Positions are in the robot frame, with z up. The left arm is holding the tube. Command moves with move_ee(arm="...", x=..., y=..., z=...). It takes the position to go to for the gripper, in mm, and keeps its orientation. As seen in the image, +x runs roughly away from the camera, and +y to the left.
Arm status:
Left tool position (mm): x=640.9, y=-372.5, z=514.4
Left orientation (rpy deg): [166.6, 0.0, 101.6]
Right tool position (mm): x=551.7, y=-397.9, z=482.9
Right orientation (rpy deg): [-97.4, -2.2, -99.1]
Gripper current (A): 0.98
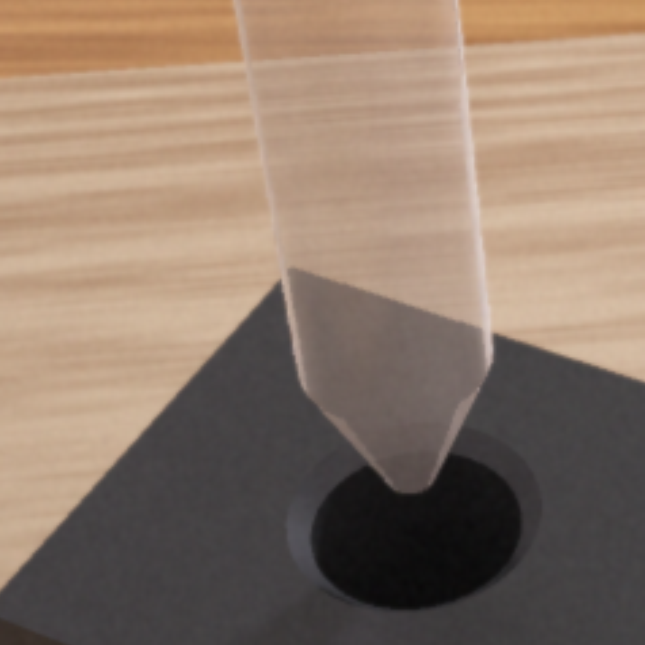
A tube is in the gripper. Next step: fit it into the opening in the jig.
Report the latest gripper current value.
0.98 A

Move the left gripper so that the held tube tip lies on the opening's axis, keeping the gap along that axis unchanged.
move_ee(arm="left", x=640.9, y=-372.3, z=514.4)
